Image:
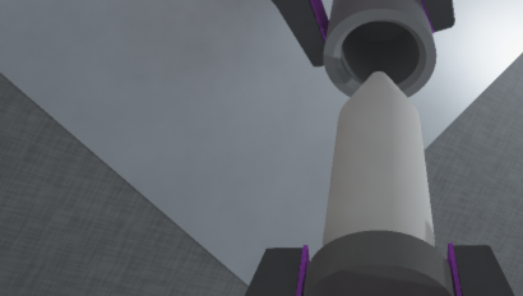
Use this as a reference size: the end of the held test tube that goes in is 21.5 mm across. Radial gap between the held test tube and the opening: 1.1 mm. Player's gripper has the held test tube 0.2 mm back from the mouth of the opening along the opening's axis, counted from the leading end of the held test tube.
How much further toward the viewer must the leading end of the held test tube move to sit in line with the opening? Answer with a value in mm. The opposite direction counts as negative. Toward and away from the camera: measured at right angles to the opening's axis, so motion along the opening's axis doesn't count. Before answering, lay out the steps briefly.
Leading end at (379, 78), opening at (379, 59)
Gap along the axis ≈ 0.2 mm
Pushed straight in, it lands at (379, 78)
Its miss has a component of 19.3 px away from the viewer
Scale that way ≈ 2.79 px/mm
Offset = 19.3 / 2.79 = 6.9 mm
So: +6.9
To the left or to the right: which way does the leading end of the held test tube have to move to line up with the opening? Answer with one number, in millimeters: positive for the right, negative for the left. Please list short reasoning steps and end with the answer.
Leading end at (379, 78), opening at (379, 59)
Gap along the axis ≈ 0.2 mm
Pushed straight in, it lands at (379, 78)
Its miss has a component of 1.5 px to the left
Scale that way ≈ 3.35 px/mm
Offset = 1.5 / 3.35 = 0.4 mm
So: +0.4
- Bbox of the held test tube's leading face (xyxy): [370, 71, 387, 86]
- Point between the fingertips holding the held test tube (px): (378, 257)
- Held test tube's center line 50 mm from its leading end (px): (378, 228)
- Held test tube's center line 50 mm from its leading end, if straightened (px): (382, 229)
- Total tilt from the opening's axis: 1 degree
